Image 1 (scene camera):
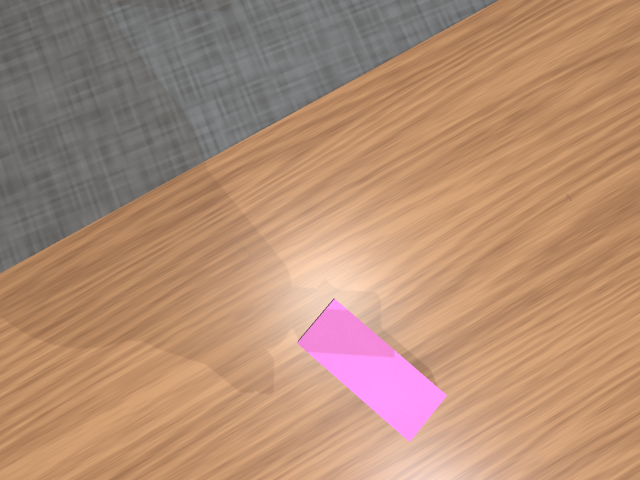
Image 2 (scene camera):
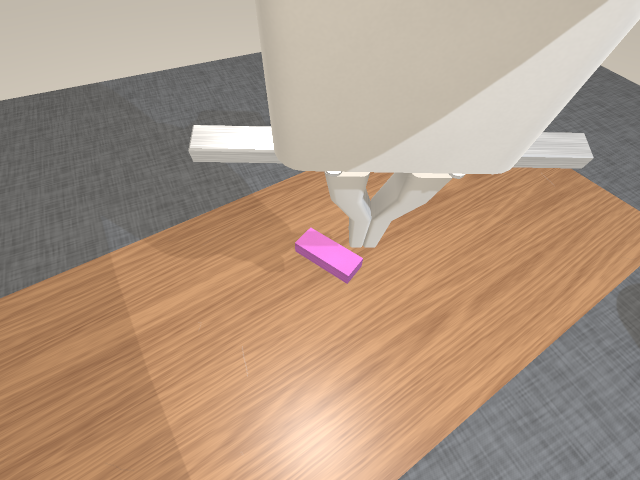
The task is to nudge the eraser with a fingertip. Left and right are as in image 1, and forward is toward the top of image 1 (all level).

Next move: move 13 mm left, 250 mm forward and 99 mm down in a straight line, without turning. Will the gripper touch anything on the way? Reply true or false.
false
